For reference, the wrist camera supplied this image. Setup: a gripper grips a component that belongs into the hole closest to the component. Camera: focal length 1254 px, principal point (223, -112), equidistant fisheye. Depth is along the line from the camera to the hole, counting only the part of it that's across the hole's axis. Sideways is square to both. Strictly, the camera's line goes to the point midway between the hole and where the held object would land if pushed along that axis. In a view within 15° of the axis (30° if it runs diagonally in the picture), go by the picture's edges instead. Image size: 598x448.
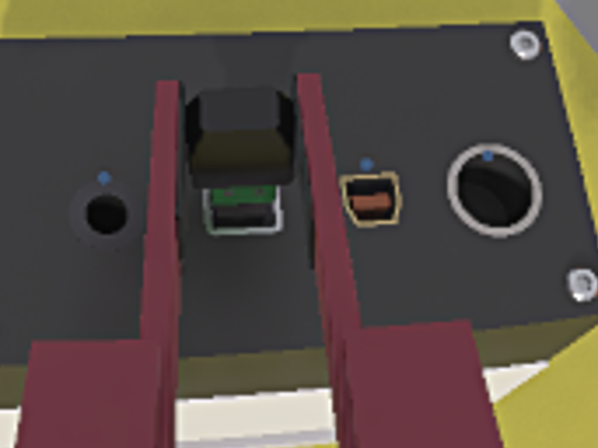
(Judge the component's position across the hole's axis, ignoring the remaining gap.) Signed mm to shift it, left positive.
-1.2 mm
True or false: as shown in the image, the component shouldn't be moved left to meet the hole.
True
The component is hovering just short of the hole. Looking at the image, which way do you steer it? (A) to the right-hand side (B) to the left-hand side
A
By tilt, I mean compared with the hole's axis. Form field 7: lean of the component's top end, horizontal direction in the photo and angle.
Left, 9.8°
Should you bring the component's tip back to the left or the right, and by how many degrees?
The left, 9.8°
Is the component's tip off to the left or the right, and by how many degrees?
The right, 9.8°
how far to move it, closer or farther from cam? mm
closer, 2.2 mm
